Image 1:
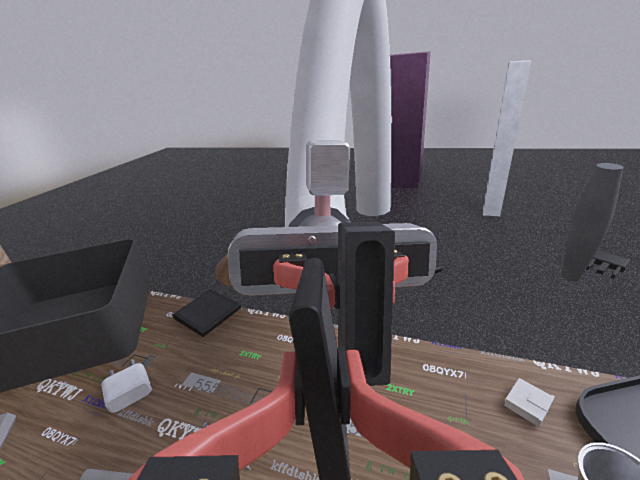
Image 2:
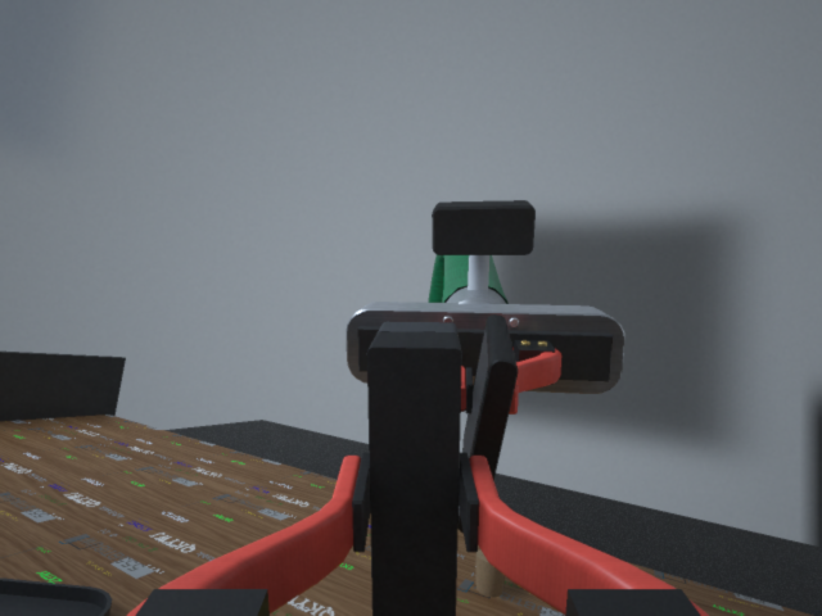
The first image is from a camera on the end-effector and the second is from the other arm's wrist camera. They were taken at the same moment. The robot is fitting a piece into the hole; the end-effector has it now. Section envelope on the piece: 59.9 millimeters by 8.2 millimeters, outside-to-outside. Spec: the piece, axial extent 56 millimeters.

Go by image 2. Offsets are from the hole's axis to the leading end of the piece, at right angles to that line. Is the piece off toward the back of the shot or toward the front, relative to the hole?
Toward the back

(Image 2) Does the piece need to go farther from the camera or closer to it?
Closer to the camera, by 5.8 mm.

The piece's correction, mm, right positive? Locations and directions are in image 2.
-19.8 mm

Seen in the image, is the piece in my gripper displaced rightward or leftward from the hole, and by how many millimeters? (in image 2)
Rightward, 19.8 mm

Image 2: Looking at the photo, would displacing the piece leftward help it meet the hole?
Yes

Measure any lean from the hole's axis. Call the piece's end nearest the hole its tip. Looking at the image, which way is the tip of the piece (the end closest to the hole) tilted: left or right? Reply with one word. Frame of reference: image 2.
left
